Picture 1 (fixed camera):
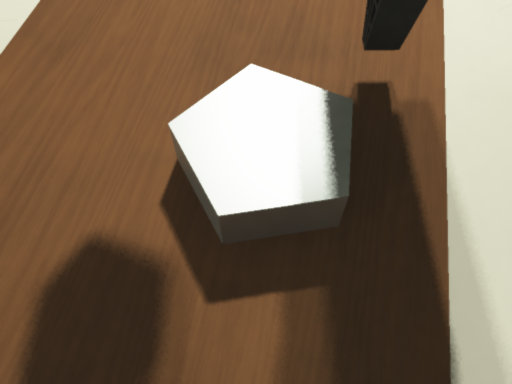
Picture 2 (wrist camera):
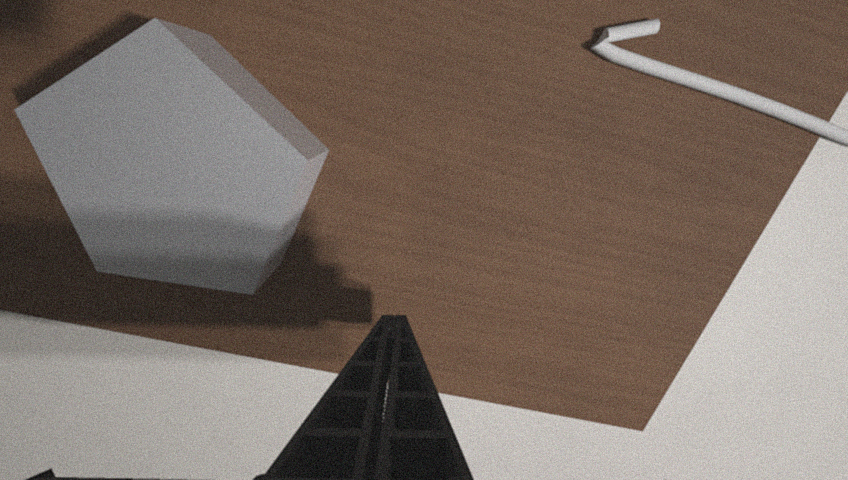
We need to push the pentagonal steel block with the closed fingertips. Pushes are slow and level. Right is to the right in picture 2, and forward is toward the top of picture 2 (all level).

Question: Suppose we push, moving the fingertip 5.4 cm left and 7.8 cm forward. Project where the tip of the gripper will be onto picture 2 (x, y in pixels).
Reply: (210, 120)

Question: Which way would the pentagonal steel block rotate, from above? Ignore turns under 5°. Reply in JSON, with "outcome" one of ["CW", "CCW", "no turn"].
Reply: {"outcome": "CCW"}
